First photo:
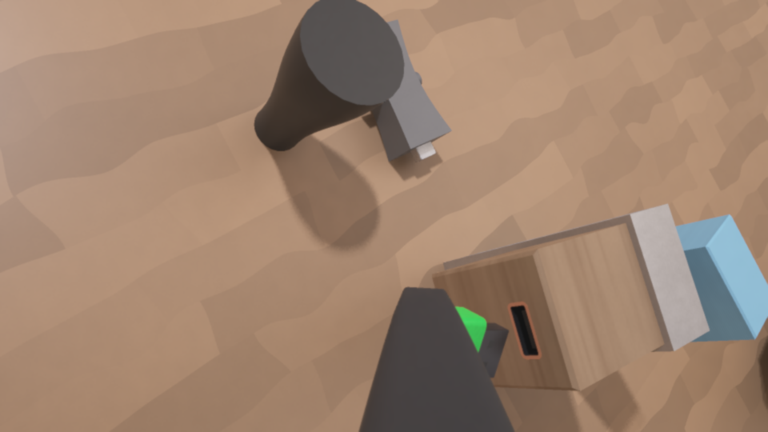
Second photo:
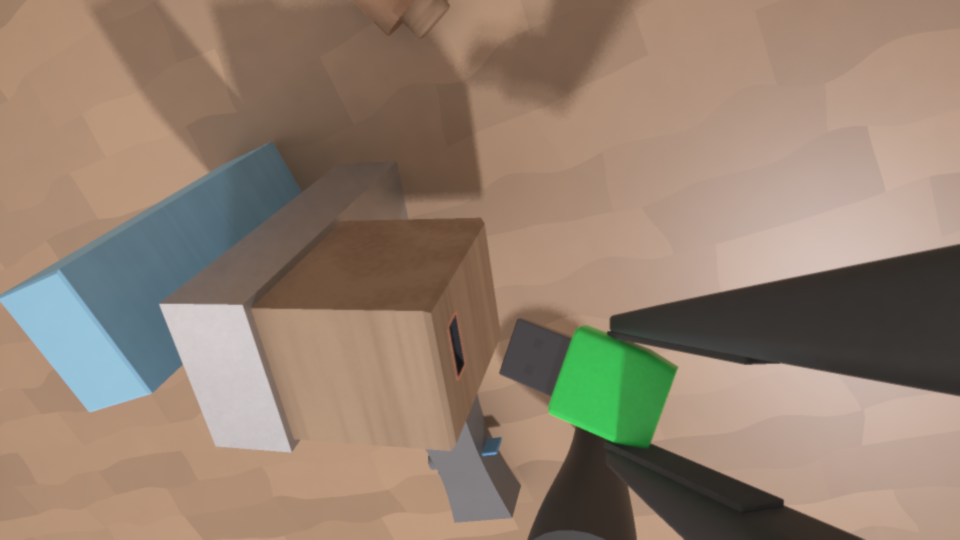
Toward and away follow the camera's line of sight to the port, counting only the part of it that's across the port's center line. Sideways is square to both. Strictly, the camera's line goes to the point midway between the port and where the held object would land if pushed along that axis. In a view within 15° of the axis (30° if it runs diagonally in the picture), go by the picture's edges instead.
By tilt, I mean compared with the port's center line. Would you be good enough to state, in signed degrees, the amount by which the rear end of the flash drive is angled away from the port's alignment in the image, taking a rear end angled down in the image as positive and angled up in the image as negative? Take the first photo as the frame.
-12°

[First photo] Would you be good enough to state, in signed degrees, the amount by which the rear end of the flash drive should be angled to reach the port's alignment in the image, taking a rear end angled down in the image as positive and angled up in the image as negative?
+12°

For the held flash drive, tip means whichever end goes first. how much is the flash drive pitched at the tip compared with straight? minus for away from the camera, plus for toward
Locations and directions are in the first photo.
-16°

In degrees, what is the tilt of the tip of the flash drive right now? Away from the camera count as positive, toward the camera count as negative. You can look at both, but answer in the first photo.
+16°

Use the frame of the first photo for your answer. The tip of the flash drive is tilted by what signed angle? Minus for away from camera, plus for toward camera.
-16°

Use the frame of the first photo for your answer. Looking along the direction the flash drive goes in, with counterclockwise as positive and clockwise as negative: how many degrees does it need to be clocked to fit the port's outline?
29°

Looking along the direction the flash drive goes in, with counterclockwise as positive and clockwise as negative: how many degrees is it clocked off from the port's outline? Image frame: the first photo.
-29°

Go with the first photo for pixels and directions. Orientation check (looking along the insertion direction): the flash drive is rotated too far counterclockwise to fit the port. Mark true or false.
False

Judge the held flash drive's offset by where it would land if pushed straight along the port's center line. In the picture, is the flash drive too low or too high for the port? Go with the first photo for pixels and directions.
It's too low in the picture.

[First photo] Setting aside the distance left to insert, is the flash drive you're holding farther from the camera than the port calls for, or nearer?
Nearer
